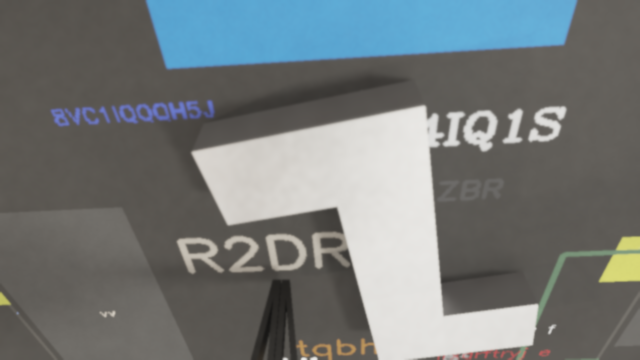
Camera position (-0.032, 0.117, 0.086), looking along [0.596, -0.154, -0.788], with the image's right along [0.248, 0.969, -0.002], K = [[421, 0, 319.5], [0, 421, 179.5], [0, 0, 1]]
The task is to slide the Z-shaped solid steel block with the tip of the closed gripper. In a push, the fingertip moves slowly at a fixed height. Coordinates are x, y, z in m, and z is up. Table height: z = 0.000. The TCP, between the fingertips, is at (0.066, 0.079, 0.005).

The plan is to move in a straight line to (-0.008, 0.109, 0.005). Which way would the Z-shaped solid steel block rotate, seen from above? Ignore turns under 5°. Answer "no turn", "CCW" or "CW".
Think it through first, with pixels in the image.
The push goes from (281, 286) to (312, 25).
In the image, it goes mostly up.
The center of mass is at (393, 251).
The push's line passes left of the center of mass.
Pushing up, left of the center of mass, turns it clockwise.
Answer: CW

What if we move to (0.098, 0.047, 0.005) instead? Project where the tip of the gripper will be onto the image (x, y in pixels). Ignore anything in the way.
(224, 355)

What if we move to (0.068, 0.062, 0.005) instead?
(231, 299)
